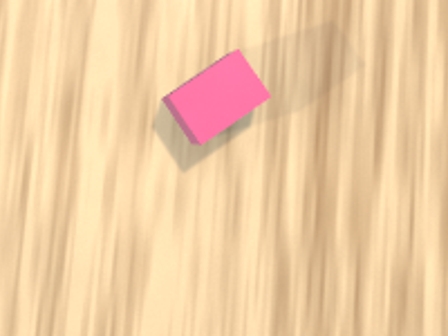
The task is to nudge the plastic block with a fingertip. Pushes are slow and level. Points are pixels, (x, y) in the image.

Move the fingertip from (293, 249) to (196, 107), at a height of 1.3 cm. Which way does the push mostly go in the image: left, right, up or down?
up

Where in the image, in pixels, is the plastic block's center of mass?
(214, 97)

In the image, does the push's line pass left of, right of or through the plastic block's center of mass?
Left of it

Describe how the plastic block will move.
It slides, and turns clockwise by about 40° (seen from above).
